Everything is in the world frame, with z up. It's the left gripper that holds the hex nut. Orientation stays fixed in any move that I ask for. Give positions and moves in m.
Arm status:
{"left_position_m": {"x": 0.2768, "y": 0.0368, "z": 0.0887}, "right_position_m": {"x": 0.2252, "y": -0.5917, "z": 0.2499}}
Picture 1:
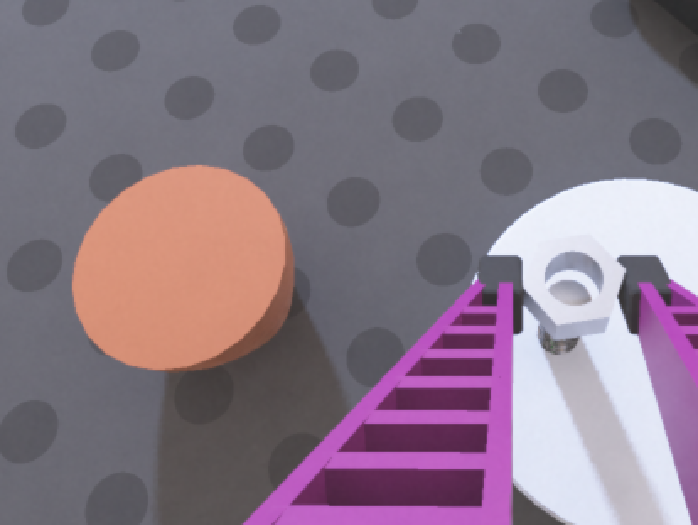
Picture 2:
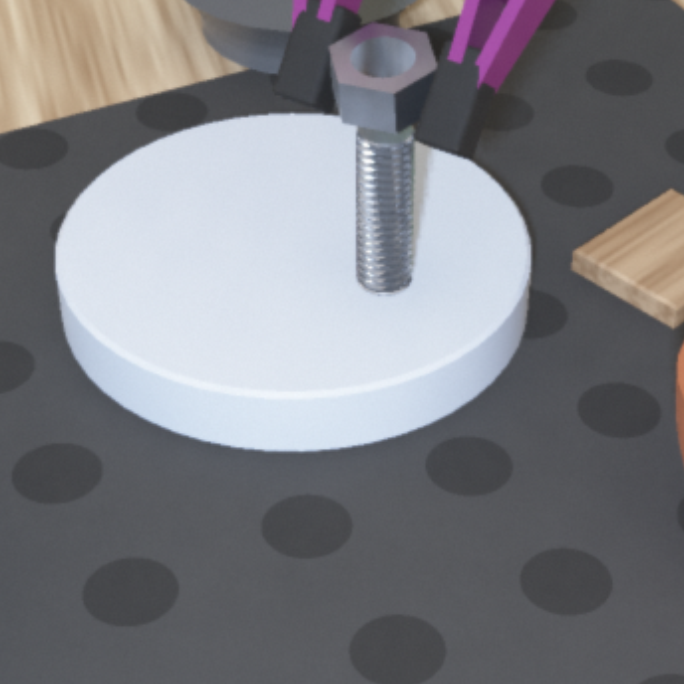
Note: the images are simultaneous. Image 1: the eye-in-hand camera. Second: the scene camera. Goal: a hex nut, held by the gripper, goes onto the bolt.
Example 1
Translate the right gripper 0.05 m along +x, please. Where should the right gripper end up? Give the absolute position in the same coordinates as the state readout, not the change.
{"x": 0.2752, "y": -0.5917, "z": 0.2499}

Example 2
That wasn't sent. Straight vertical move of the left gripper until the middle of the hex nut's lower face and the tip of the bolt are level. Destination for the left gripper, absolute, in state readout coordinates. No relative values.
{"x": 0.2768, "y": 0.0368, "z": 0.0830}
